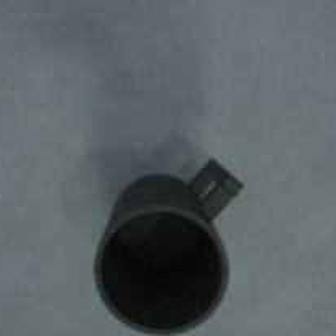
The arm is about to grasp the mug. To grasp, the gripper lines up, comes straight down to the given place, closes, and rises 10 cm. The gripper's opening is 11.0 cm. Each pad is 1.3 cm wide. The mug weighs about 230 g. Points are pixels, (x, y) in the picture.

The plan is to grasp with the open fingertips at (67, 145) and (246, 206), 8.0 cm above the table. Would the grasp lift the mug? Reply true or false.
true
